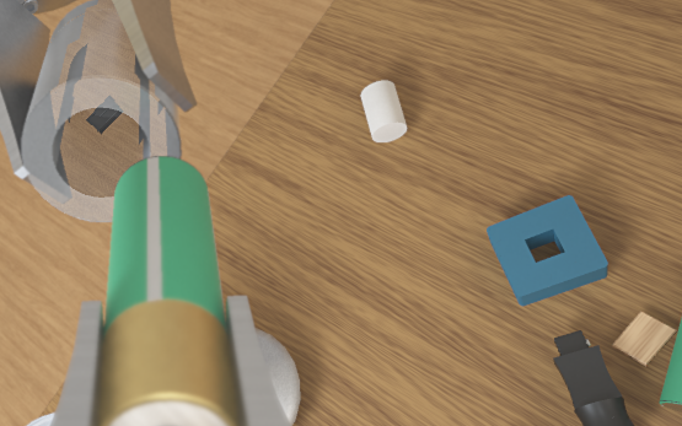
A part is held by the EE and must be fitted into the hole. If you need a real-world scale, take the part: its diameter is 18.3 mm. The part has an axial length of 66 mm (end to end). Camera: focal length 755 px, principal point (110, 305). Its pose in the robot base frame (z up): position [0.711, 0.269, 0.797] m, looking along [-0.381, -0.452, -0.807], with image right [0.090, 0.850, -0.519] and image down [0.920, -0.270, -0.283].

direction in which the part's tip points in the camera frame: [0.04, -0.60, 0.80]
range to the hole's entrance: 15.8 cm
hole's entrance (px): (101, 154)

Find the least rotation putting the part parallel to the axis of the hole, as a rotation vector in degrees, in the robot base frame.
[0, 1, 0]
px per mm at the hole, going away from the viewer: 4.5

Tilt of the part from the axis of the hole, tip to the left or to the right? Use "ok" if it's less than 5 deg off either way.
ok

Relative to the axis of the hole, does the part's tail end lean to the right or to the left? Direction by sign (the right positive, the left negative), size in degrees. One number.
0
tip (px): (161, 197)
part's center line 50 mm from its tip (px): (166, 369)

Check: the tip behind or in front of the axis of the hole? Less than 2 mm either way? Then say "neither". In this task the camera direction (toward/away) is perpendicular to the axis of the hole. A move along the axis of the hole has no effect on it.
behind

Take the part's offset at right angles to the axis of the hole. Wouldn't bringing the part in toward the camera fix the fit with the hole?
Yes
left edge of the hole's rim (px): (52, 153)
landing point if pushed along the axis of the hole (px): (160, 169)

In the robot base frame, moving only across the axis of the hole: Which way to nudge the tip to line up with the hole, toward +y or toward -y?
-y
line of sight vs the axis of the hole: 26 deg
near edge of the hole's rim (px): (101, 107)

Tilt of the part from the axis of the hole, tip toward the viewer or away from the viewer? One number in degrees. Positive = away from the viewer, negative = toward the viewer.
1
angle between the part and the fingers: 1 deg
